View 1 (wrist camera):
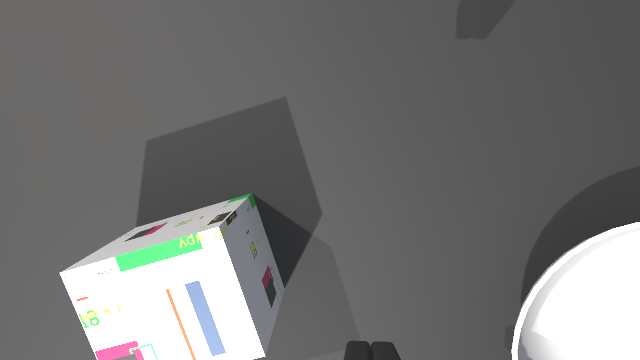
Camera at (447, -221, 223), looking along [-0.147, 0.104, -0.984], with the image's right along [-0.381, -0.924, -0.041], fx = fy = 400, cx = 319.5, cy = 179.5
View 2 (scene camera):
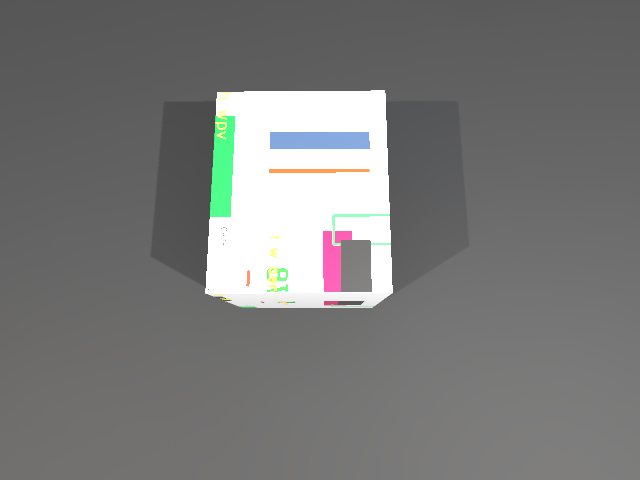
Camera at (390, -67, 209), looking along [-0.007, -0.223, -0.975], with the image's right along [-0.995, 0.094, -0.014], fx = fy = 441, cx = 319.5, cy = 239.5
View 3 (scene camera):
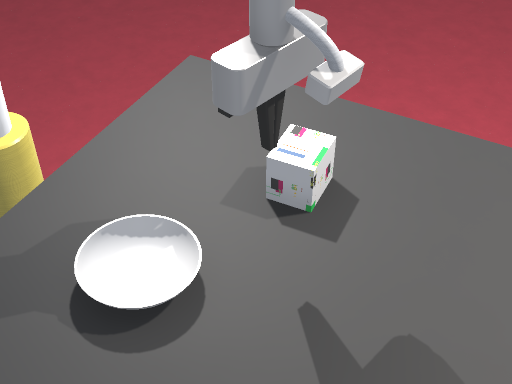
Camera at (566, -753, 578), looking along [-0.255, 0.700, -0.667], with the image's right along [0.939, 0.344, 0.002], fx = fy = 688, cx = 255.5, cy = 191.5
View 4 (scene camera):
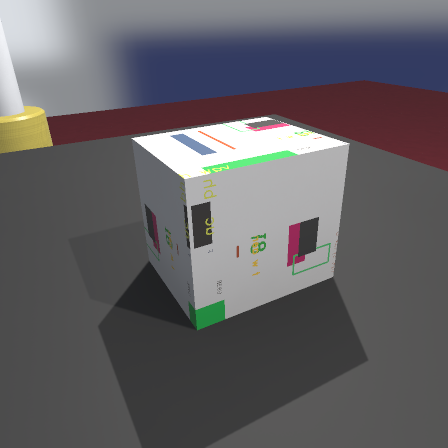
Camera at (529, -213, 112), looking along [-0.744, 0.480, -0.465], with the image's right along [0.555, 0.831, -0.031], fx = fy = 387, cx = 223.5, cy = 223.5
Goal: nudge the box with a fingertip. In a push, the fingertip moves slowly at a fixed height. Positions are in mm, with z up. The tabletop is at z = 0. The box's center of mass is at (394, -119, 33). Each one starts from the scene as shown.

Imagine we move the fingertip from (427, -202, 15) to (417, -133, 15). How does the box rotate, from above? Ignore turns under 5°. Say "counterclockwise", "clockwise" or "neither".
counterclockwise

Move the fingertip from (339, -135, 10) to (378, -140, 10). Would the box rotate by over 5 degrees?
Yes.

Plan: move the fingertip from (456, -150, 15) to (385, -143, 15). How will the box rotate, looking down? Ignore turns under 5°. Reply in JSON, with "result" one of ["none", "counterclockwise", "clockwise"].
{"result": "clockwise"}

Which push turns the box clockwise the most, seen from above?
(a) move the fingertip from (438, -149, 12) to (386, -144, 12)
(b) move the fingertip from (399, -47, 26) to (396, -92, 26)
(a)

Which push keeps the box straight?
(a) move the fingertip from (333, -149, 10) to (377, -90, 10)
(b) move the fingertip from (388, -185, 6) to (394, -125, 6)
(b)

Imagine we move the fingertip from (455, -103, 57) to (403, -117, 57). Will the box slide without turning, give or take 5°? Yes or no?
Yes

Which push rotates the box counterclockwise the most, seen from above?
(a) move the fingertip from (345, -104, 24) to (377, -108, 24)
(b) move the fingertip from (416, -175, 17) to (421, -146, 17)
(b)
